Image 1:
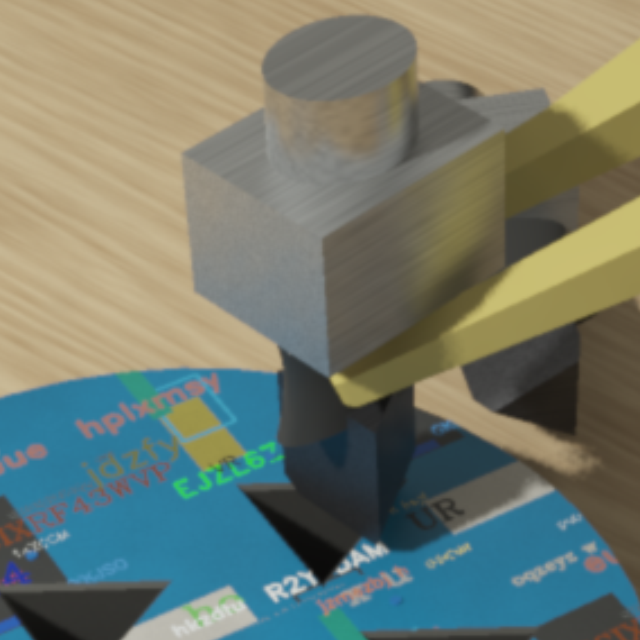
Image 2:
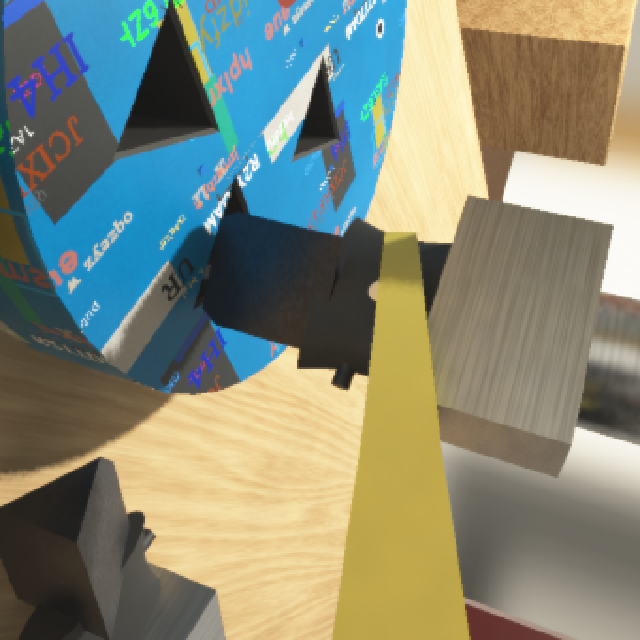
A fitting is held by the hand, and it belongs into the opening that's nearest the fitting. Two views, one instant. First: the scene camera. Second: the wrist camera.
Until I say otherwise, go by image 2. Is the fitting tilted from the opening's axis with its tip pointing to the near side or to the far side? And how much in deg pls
near side, 1 deg

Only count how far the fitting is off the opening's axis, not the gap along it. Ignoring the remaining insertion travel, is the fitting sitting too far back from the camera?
No.

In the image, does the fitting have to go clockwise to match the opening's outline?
Yes.

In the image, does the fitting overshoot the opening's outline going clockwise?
No.

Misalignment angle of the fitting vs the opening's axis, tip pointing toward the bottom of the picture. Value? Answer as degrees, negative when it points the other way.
-1

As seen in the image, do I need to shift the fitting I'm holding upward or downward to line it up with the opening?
upward

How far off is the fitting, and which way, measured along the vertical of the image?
3.5 mm toward the bottom

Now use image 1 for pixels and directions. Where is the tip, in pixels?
[360, 504]

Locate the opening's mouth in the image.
[322, 516]

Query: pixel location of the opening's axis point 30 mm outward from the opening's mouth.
[317, 394]

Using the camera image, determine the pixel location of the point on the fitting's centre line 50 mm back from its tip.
[350, 289]

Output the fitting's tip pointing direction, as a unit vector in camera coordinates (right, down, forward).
[0.01, 0.73, 0.69]

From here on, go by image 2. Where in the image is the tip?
[225, 261]

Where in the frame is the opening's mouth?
[234, 247]

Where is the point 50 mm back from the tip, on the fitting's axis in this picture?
[434, 316]

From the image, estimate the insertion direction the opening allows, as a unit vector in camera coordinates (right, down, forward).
[-0.94, -0.18, 0.29]

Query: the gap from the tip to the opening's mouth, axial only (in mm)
2.3 mm

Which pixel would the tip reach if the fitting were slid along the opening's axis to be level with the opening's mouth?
[216, 259]

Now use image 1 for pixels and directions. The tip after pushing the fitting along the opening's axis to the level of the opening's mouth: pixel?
[361, 513]

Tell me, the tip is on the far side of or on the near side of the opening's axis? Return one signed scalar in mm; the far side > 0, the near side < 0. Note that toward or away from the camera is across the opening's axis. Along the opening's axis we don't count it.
0.3

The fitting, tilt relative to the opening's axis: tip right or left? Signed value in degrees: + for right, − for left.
1
